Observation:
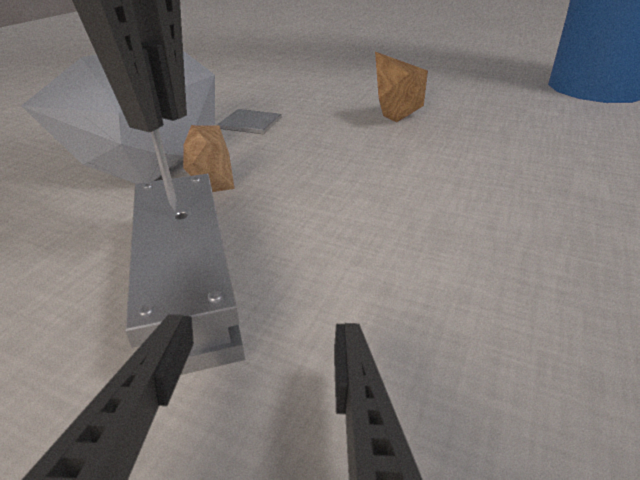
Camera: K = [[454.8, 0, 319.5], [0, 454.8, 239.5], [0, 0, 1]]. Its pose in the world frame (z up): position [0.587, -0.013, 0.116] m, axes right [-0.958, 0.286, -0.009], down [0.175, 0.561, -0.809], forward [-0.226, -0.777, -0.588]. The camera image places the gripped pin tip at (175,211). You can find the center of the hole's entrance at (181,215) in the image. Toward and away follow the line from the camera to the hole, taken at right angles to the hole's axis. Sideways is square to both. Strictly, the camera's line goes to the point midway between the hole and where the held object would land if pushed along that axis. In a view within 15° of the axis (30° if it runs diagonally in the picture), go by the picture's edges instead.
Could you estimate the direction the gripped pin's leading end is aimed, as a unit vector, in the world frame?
[-0.04, 0.21, -0.98]
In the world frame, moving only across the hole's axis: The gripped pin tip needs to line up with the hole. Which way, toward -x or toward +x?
-x
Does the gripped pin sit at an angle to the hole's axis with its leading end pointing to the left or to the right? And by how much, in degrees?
1.3° right
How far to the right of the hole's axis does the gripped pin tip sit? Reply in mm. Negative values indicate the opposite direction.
-1.7
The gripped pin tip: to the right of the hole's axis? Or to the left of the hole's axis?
left
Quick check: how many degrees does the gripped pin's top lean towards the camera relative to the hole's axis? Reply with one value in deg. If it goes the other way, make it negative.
-12.5
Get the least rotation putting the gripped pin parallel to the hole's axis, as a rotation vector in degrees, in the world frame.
[-12, -2, 0]
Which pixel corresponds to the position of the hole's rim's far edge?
(180,212)
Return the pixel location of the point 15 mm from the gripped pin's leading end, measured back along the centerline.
(165,172)
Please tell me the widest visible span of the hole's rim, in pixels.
13
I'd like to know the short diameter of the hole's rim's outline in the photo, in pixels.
7
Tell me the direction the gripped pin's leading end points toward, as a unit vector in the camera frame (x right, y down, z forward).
[0.11, 0.90, 0.42]
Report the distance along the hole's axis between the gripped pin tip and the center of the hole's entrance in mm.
2.0 mm
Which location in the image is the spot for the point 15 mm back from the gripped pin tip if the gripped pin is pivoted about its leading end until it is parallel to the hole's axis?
(167,175)
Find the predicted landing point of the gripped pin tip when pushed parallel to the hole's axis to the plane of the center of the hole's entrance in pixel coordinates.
(176,215)
